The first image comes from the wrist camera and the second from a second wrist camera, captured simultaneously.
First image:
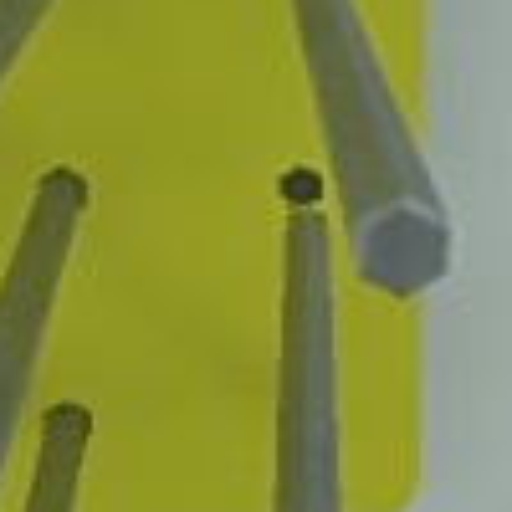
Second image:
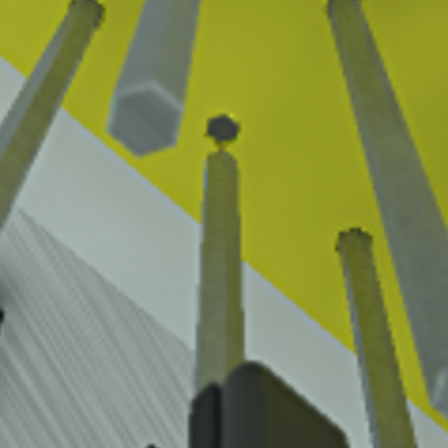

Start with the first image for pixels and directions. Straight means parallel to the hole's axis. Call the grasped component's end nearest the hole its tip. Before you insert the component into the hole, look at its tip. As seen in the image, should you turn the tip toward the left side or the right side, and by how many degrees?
The left side, 3.2 degrees
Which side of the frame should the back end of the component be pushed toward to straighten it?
Right
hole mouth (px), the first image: (301, 188)
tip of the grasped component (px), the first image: (307, 226)
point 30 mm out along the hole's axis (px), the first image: (321, 314)
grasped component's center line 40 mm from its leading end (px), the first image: (307, 461)
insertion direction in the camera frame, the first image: [-0.05, -0.15, 0.99]
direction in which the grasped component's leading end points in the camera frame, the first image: [0.00, -0.17, 0.99]
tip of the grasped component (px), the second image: (220, 165)
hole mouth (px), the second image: (222, 131)
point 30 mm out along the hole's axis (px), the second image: (216, 243)
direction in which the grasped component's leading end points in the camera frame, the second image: [0.00, -0.17, 0.99]
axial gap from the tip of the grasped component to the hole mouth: 10.5 mm
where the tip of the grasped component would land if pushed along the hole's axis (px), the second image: (222, 131)
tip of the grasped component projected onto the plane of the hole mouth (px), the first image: (301, 188)
